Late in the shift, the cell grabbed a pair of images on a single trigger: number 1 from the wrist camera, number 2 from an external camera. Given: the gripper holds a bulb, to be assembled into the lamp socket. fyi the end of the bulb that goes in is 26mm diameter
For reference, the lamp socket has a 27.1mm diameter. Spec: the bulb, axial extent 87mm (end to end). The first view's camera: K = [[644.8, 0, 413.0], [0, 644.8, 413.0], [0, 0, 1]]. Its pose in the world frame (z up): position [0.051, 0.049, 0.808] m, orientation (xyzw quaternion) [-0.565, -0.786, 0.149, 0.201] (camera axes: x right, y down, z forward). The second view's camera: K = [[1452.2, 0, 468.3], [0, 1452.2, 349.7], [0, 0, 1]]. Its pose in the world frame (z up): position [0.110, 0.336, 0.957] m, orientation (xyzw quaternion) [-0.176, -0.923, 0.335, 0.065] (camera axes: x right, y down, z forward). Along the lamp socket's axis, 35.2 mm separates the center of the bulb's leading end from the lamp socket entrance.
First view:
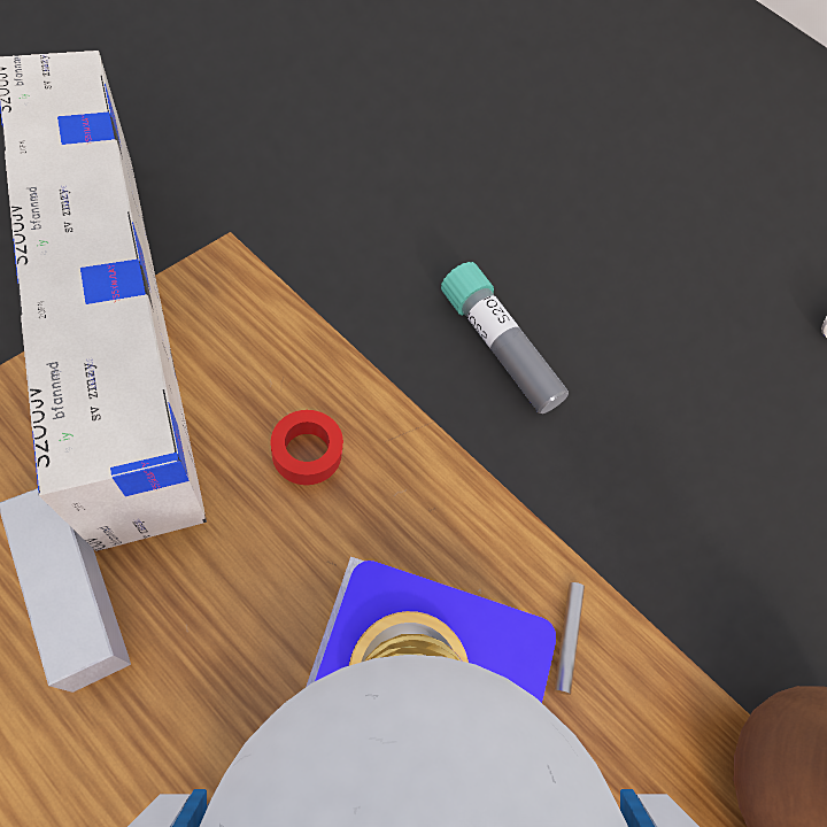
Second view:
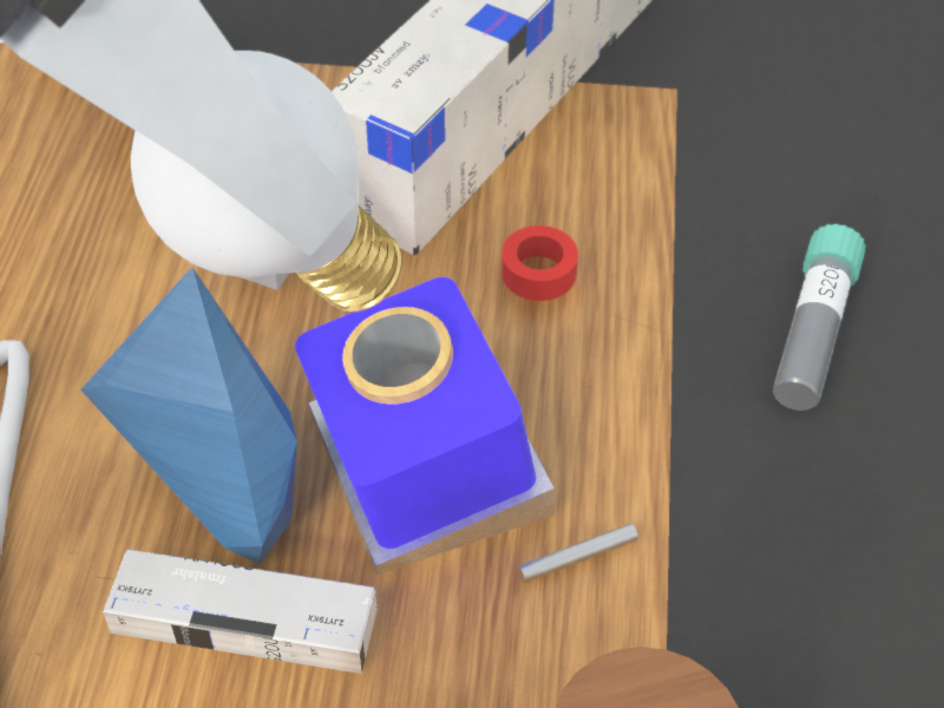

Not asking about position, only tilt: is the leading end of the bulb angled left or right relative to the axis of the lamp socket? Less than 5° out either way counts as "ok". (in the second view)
right
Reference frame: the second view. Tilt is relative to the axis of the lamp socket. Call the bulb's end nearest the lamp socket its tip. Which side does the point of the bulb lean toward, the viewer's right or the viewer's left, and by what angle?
The viewer's right, 19°
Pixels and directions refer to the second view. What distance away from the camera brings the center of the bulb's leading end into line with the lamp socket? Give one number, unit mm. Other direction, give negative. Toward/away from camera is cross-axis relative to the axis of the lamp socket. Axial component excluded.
-1.9
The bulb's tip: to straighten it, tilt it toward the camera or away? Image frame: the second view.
Toward, by 2°.
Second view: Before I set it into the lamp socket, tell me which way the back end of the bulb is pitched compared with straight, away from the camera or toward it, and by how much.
Toward the camera by 2°
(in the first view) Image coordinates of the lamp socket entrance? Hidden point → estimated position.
[409, 675]
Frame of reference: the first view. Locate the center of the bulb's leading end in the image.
[413, 690]
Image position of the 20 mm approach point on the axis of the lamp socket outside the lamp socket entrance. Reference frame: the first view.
[417, 681]
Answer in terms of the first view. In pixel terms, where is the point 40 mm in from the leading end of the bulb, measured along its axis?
[413, 801]
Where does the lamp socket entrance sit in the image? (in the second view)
[396, 349]
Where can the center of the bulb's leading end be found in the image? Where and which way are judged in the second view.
[364, 273]
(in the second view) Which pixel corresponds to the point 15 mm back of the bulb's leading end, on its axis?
[337, 248]
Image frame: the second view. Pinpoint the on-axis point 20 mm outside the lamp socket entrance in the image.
[382, 309]
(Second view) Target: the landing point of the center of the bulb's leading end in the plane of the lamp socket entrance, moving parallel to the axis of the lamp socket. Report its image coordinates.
[389, 346]
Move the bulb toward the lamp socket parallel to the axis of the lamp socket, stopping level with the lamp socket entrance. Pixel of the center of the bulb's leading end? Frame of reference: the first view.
[400, 678]
